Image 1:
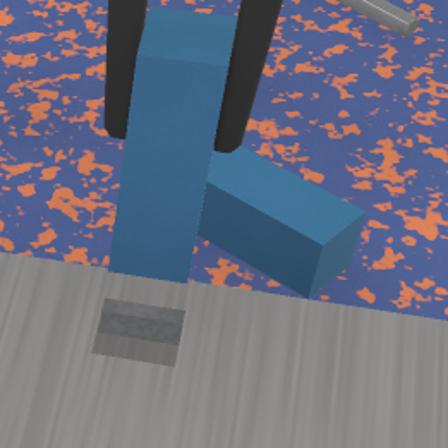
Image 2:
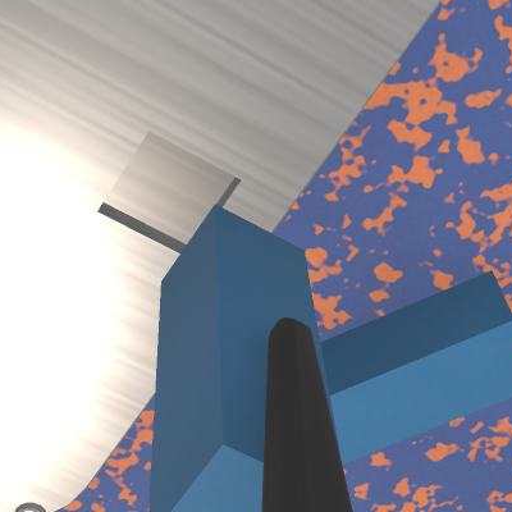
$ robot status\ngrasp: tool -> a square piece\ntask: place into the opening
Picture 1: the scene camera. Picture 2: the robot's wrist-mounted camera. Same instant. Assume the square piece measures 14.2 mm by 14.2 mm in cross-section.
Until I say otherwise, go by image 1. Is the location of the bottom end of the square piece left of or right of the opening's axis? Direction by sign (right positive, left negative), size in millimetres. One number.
0
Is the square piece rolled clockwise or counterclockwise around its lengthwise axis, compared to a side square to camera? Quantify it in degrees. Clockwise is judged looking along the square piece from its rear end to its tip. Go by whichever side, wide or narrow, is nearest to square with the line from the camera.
2 degrees clockwise
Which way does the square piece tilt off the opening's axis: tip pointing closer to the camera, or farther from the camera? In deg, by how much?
1 degree closer
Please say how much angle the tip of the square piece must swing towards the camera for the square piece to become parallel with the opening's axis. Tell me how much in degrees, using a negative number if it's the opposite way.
-1
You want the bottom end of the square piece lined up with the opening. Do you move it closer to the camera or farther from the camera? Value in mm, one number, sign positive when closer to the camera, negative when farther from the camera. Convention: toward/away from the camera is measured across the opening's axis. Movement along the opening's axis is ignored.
10
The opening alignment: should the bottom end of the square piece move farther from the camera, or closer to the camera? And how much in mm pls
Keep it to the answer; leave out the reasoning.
10 mm closer
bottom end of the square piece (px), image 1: [152, 252]
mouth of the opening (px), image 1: [138, 331]
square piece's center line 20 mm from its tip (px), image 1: [167, 164]
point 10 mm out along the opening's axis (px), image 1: [145, 291]
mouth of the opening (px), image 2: [168, 195]
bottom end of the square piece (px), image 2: [232, 265]
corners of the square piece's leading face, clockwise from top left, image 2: [215, 203], [304, 250], [248, 324], [161, 281]
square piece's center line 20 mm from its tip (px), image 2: [237, 357]
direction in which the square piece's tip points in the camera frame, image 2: [-0.04, -0.43, 0.90]
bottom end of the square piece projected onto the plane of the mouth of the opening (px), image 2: [230, 227]
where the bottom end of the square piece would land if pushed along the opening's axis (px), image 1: [146, 294]
